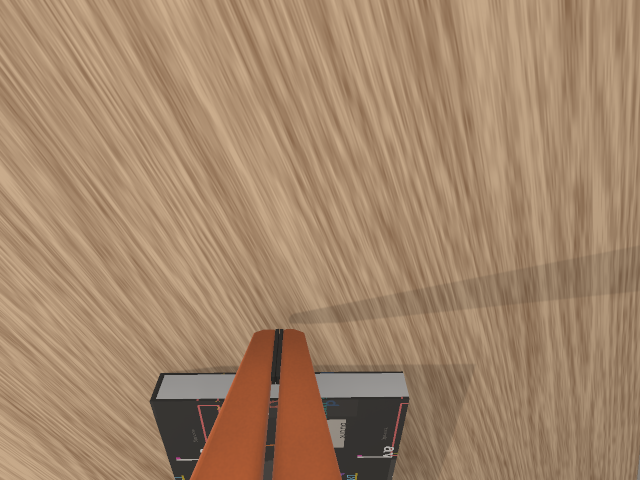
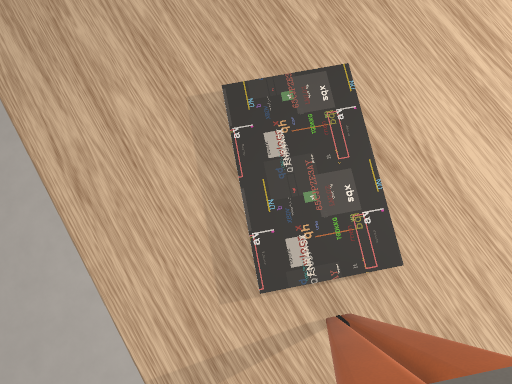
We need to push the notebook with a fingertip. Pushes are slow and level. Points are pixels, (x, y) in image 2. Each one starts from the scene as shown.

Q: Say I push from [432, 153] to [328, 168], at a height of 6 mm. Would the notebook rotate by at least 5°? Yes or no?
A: No

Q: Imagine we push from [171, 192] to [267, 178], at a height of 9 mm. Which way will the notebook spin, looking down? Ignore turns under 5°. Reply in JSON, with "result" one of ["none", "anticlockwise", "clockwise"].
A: {"result": "none"}

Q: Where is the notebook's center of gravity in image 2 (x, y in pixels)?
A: [305, 172]

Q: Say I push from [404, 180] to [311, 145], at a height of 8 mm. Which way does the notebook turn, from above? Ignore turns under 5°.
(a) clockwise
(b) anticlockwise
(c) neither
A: b

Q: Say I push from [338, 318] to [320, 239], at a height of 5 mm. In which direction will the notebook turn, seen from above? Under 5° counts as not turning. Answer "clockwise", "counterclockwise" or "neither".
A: neither

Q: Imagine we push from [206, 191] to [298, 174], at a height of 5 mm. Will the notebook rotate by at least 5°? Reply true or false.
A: false
